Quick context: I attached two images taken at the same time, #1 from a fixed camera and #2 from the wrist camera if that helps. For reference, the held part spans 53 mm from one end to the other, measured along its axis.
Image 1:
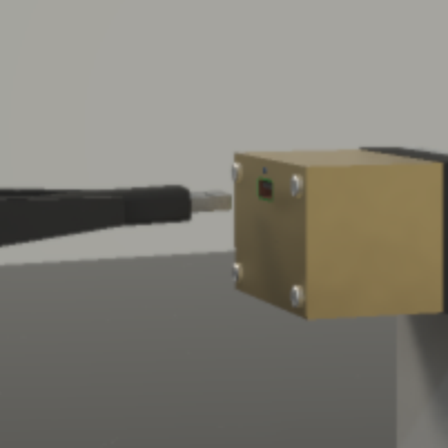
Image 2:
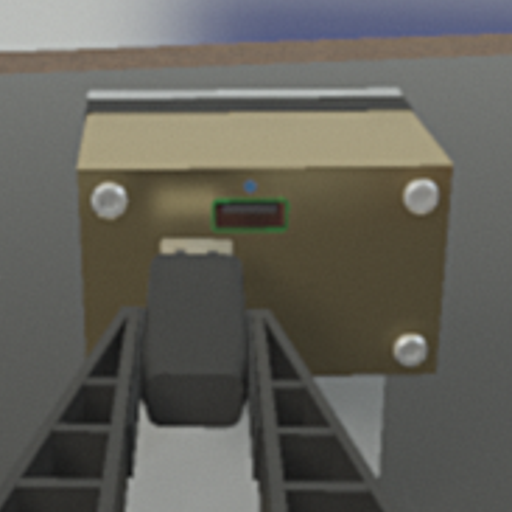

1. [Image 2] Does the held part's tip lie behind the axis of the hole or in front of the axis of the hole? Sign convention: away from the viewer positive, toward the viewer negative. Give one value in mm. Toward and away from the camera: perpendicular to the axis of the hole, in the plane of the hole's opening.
2.0
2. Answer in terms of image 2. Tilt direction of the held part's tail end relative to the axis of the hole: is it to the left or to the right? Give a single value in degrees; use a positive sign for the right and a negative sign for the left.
-3
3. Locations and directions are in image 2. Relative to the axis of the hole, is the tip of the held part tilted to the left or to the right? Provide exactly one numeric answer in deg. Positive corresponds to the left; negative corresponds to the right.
-3
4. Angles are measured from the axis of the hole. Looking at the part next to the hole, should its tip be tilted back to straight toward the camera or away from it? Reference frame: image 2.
Its tip should be tilted back away from the camera.
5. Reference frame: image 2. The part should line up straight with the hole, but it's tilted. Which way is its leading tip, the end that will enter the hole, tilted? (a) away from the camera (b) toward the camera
b
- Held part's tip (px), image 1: [226, 199]
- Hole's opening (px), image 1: [265, 189]
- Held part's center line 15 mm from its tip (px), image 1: [175, 203]
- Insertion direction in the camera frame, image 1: [0.95, -0.02, 0.33]
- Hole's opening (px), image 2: [249, 215]
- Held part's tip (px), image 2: [196, 251]
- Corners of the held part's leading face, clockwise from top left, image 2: [161, 238], [231, 239], [231, 263], [161, 262]
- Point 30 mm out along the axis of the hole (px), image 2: [263, 276]
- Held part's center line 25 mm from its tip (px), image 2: [195, 313]
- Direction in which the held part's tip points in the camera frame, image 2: [-0.01, -0.45, 0.89]
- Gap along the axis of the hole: 8.5 mm
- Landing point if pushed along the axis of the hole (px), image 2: [194, 234]
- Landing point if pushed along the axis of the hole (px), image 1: [254, 199]
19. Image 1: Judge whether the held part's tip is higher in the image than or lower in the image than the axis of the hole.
Lower
